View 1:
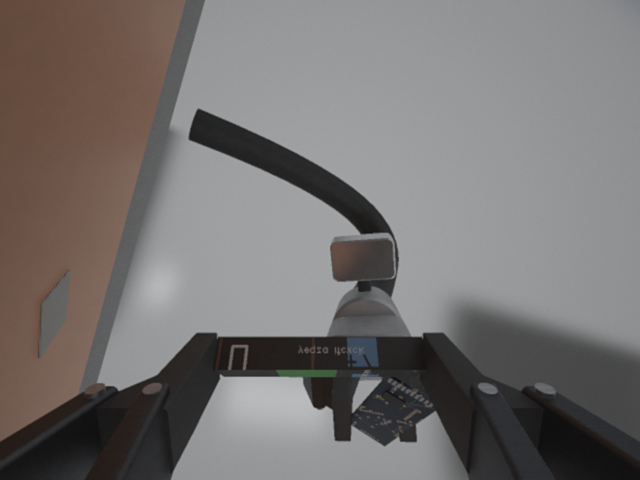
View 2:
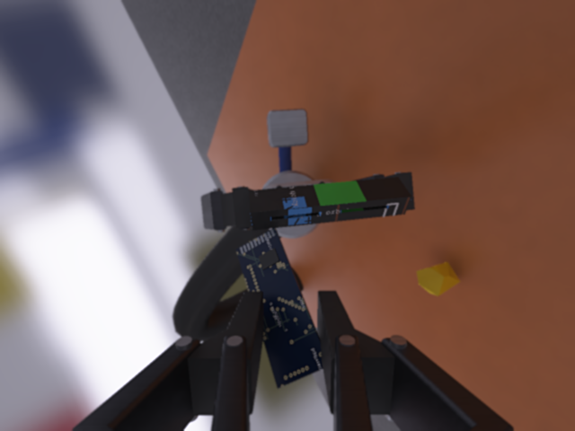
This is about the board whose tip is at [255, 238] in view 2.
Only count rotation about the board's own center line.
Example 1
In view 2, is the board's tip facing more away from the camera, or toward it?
away

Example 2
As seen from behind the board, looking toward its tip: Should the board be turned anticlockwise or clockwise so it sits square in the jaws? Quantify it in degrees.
25° clockwise

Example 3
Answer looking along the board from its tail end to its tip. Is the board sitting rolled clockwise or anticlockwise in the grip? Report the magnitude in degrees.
25° anticlockwise
